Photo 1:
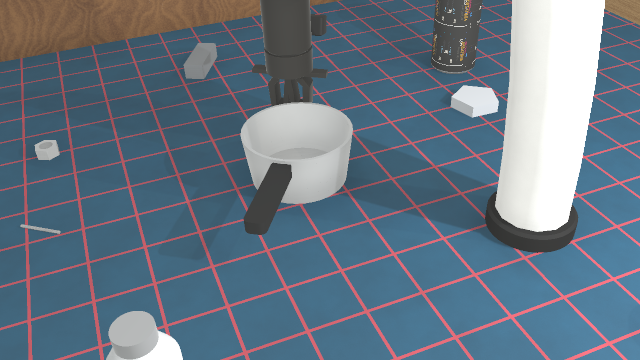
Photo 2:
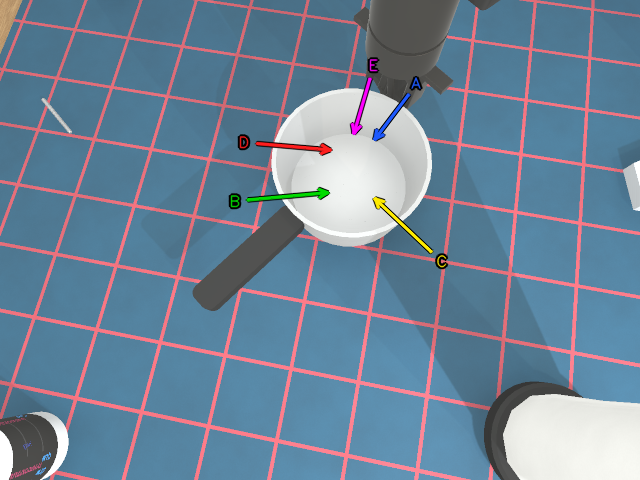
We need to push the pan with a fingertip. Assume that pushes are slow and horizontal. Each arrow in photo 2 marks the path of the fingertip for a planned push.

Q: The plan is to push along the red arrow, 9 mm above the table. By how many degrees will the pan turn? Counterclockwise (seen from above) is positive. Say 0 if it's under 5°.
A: -30
